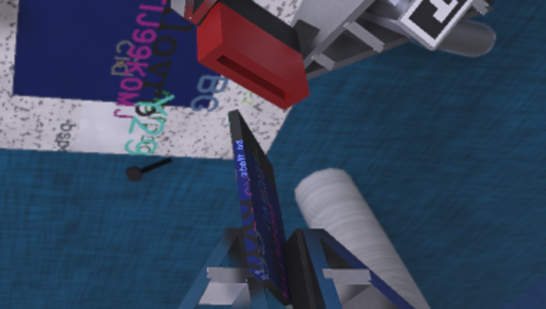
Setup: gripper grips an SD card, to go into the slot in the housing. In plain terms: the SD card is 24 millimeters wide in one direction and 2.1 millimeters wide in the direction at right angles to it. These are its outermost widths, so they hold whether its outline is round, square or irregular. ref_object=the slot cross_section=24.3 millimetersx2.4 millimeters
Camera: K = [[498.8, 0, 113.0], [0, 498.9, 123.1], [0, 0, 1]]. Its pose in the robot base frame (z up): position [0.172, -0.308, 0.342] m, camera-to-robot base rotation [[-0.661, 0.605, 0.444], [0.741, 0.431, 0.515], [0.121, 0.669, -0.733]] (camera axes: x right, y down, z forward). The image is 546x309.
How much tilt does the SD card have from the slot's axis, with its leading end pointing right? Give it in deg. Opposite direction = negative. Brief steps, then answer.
Leading end at (251,140)
30 mm back along its center line: (274,280)
If it were straight, that would be at (267,280)
The difference has a component of 6.9 px right
At about 5.88 px/mm, that's 6.9 / 5.88 = 1.2 mm
Its tail end leans asin(1.2 / 30) = 2° that way, so its leading end points left
Answer: -2
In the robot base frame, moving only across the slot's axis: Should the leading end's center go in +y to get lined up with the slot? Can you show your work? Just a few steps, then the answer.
Move right ≈ 2.5 mm, along [-0.82, 0.52, 0.24]
Move away from the camera ≈ 5.9 mm, along [0.50, 0.86, -0.14]
y: 2.5 × 0.52 + 5.9 × 0.86 = 6.4 mm
Answer: Yes
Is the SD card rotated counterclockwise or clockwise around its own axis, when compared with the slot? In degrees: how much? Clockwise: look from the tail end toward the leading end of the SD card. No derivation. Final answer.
26° clockwise
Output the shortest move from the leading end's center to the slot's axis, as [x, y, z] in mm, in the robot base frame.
[0.9, 6.3, -0.2]
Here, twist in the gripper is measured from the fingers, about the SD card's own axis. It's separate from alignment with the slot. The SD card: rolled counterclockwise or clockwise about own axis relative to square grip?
Counterclockwise
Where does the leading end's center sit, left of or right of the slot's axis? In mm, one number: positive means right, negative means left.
-2.5
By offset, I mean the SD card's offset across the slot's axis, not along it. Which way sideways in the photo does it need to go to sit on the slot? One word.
right
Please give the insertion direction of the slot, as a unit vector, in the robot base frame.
[-0.28, 0.00, -0.96]
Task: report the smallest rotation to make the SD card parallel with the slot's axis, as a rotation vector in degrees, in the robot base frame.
[1, 2, 0]
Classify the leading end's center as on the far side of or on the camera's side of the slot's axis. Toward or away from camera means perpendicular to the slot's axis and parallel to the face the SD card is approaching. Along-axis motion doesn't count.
Camera's side
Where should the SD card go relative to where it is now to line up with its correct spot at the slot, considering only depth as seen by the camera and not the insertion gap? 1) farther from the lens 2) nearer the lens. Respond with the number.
1
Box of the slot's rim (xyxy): [215, 54, 293, 100]
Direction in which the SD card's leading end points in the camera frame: [0.03, -0.81, 0.59]
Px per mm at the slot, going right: 4.3
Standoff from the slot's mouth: 21.6 mm
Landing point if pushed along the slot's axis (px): (243,64)
